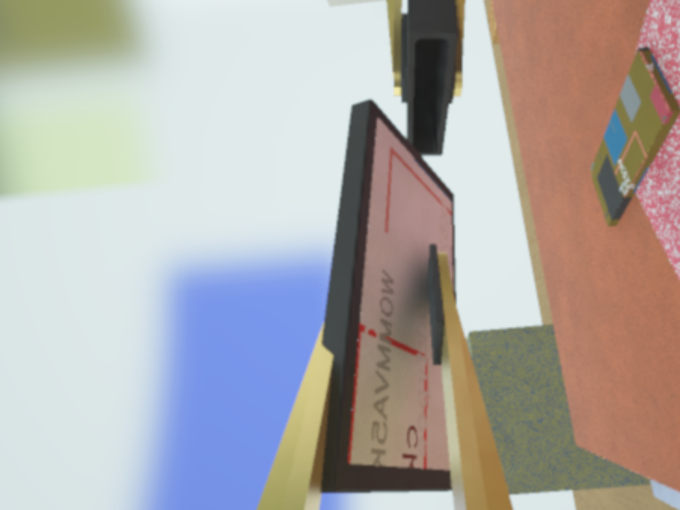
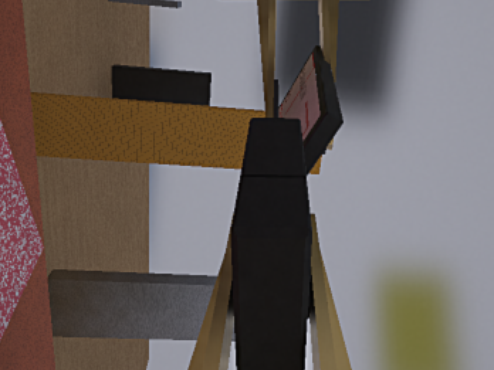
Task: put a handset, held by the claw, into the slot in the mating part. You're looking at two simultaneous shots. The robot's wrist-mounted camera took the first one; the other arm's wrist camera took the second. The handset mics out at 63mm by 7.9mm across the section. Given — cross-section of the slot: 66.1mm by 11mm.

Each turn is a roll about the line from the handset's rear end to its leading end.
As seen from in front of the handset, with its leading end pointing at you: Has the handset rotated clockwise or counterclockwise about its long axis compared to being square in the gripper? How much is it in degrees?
Clockwise, 29°

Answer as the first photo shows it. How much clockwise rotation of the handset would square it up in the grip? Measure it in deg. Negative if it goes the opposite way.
29

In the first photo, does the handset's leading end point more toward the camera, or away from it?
Away

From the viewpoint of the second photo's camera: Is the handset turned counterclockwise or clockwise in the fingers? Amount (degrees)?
Clockwise, 29°

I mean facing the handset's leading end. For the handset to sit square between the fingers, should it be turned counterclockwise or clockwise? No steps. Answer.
Counterclockwise
